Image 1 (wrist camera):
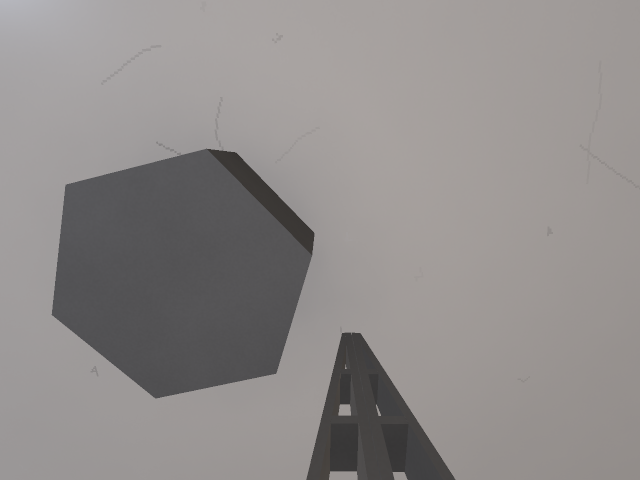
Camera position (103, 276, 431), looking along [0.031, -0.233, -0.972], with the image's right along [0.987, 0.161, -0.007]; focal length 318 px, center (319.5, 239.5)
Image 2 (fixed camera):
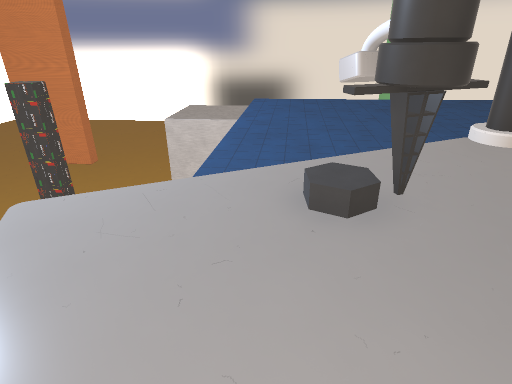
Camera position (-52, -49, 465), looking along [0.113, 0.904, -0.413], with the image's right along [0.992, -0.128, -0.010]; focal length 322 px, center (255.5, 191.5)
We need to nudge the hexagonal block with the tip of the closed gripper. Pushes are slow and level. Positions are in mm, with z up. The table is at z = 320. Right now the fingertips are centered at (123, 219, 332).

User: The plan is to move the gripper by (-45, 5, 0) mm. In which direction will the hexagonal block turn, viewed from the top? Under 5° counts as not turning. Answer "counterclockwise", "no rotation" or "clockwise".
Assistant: clockwise
